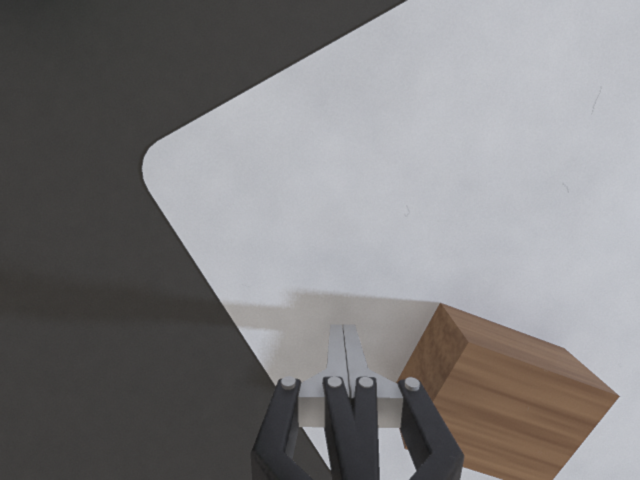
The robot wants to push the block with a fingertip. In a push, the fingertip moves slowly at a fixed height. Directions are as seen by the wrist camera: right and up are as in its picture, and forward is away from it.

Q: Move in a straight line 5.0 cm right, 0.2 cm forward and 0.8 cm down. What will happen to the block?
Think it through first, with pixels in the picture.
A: The push goes from (342, 336) to (451, 352).
In the picture, it goes mostly right.
The center of mass is at (490, 394). Projected to the push's height, it's at (484, 386).
The push's line passes above the center of mass.
Pushing right, above the center of mass, turns it clockwise.
Answer: It slides, and turns clockwise by about 10° (seen from above).
